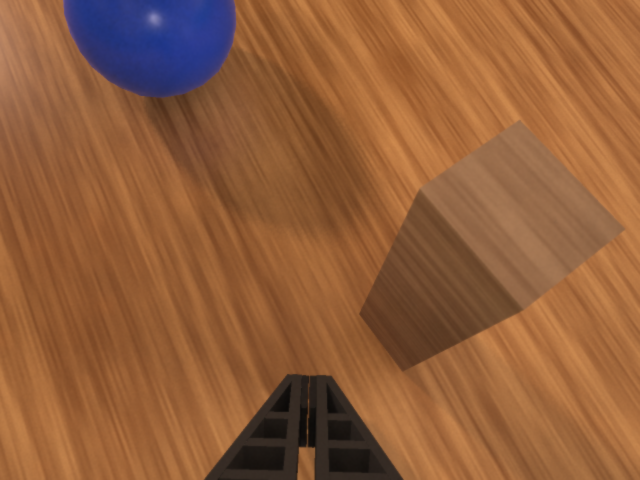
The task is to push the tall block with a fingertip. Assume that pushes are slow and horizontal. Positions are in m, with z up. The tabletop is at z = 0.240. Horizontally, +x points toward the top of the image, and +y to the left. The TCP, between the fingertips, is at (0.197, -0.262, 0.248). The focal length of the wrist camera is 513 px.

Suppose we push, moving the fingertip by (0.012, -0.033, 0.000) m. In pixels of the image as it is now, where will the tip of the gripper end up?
(408, 357)

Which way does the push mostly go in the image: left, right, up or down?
right

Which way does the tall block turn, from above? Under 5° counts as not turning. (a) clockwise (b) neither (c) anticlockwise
c

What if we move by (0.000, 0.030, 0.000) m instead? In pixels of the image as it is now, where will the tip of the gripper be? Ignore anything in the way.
(216, 394)
